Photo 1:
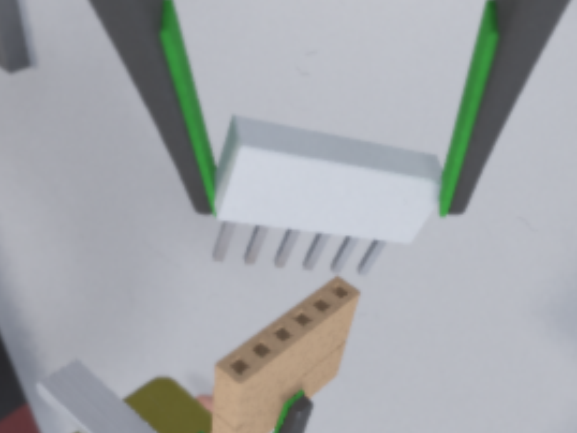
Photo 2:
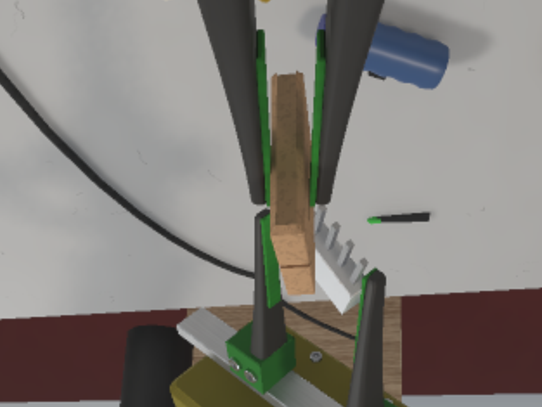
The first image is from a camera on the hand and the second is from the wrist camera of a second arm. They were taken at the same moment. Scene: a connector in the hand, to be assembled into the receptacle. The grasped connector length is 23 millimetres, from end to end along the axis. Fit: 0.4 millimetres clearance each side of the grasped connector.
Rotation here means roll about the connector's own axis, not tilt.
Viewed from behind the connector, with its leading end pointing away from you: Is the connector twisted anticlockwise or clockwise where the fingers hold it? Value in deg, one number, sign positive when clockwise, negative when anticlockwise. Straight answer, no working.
-13

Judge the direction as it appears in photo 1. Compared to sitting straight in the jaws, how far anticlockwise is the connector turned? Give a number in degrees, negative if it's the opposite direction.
13

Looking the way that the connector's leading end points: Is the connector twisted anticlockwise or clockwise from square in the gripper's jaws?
anticlockwise

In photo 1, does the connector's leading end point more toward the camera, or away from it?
away

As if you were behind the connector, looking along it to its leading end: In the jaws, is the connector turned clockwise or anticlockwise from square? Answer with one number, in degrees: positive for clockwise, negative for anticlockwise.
-13
